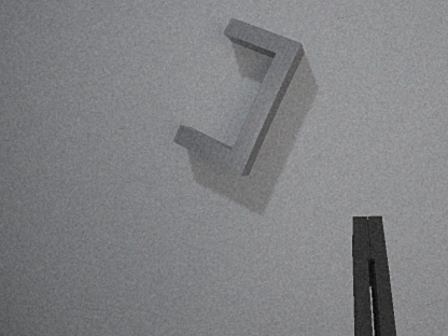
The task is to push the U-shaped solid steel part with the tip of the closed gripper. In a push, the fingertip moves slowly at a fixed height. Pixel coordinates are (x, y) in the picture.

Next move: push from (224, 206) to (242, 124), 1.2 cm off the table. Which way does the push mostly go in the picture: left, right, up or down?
up

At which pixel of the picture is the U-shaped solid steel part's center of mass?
(248, 99)

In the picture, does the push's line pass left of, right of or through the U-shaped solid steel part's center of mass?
Through it

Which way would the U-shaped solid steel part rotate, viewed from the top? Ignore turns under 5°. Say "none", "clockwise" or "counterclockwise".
none
